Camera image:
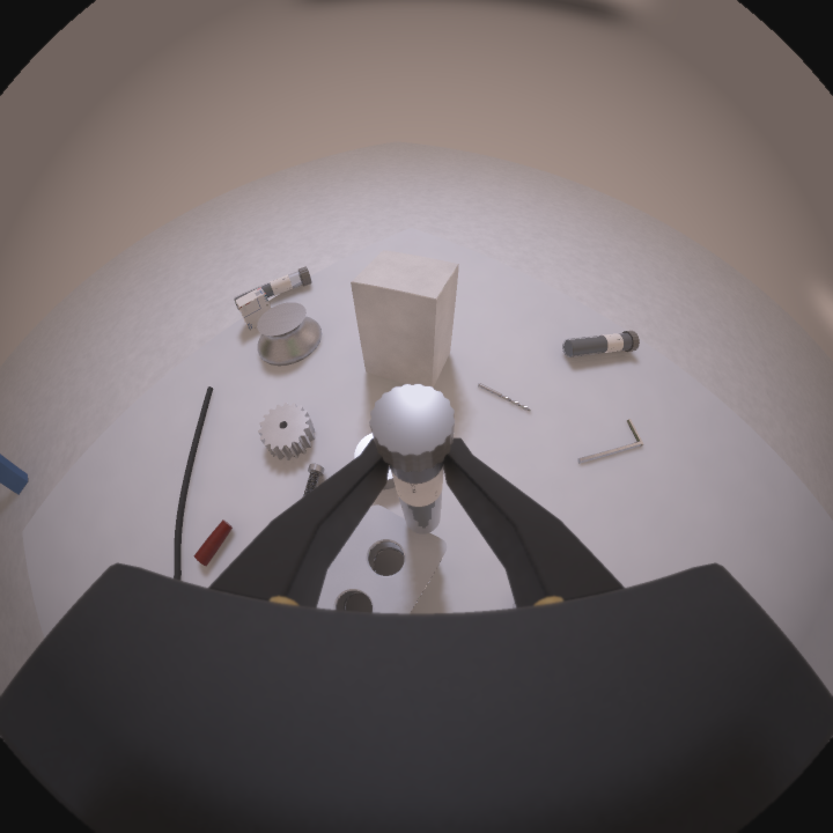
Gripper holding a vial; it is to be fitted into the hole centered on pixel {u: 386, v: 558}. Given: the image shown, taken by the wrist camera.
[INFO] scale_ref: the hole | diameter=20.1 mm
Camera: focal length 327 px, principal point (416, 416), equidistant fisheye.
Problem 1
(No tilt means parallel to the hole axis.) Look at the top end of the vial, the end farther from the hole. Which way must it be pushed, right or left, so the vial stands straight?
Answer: Right

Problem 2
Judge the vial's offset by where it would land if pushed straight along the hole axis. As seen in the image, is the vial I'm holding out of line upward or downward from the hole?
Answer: upward

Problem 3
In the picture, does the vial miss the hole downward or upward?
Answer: It misses upward in the picture.

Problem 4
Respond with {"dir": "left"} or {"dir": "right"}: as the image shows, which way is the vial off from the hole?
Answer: {"dir": "right"}

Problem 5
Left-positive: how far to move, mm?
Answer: 20.1 mm

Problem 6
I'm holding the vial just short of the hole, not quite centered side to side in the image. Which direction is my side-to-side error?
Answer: Rightward.
